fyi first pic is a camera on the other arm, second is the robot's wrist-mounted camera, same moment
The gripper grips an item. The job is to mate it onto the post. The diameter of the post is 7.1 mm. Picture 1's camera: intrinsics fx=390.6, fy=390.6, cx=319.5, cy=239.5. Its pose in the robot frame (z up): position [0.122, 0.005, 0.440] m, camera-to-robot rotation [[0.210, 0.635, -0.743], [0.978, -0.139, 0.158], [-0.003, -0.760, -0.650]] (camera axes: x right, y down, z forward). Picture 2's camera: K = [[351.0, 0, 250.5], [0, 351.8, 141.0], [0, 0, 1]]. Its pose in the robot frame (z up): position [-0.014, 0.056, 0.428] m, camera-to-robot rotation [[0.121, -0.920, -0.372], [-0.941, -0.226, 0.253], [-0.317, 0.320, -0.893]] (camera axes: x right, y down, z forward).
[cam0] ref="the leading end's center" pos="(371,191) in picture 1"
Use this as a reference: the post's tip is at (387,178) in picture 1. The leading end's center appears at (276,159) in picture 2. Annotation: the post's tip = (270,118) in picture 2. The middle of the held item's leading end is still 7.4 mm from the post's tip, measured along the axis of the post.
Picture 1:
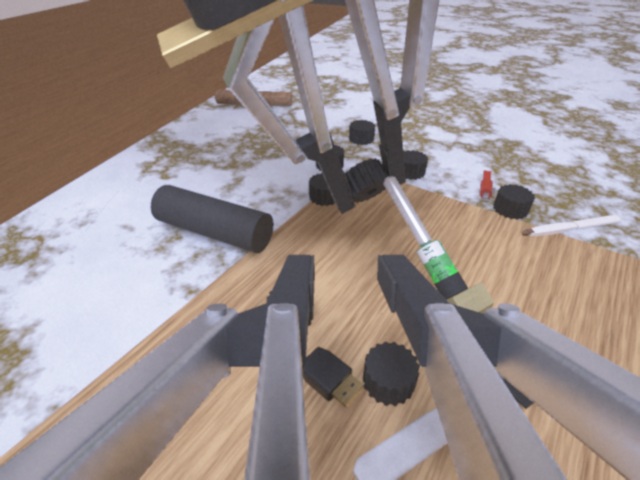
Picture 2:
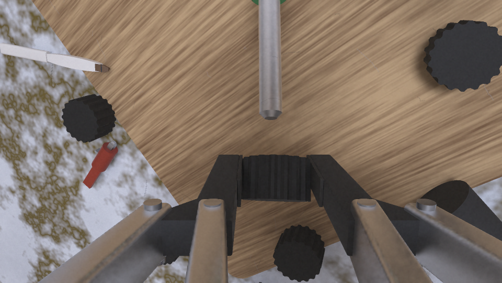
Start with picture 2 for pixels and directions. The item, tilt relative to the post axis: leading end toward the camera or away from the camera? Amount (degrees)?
toward, 1 degree
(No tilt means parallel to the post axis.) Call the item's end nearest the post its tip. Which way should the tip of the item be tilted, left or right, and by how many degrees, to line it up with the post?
Left, 2 degrees
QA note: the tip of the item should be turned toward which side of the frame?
Left
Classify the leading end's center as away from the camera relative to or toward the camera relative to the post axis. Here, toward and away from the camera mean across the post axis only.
away
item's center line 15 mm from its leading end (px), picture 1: (361,171)
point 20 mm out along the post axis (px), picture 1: (370,148)
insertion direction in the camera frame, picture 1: [0.44, 0.86, -0.24]
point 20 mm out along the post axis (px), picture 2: (271,184)
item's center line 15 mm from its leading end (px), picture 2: (275,198)
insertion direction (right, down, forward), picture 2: [0.00, -0.98, 0.21]
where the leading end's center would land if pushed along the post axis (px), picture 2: (276,141)
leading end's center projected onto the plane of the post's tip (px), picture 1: (377,201)
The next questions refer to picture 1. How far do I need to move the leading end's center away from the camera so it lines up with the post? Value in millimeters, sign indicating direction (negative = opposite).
-31
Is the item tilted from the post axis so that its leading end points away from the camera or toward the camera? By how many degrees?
toward, 1 degree
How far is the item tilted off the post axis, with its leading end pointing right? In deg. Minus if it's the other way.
-2
